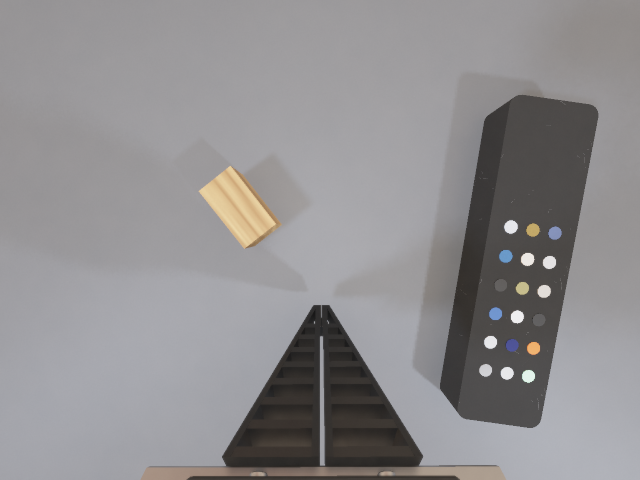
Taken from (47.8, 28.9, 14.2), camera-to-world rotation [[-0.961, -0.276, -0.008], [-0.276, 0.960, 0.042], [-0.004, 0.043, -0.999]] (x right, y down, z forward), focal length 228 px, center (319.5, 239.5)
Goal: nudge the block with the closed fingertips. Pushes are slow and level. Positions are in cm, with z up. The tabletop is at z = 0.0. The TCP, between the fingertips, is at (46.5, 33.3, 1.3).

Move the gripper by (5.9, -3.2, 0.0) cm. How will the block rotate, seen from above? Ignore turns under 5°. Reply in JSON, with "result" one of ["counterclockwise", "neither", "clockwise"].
{"result": "clockwise"}
